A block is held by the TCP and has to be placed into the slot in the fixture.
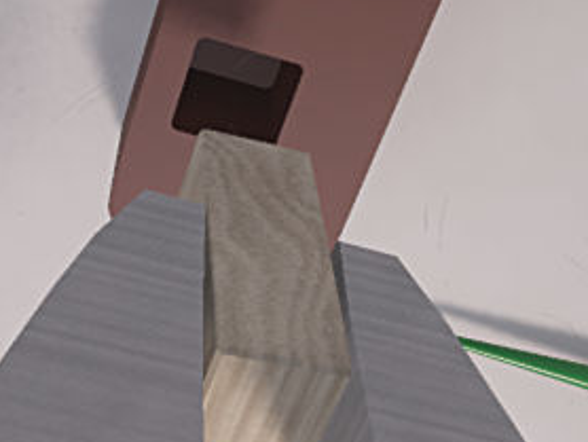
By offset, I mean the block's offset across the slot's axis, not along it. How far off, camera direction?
0.7 mm too far from the camera.
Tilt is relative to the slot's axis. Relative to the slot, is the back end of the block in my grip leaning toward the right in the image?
Yes
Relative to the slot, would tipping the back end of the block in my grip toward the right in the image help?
No
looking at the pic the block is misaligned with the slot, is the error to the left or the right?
to the right
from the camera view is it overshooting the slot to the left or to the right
to the right
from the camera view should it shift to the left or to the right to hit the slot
to the left
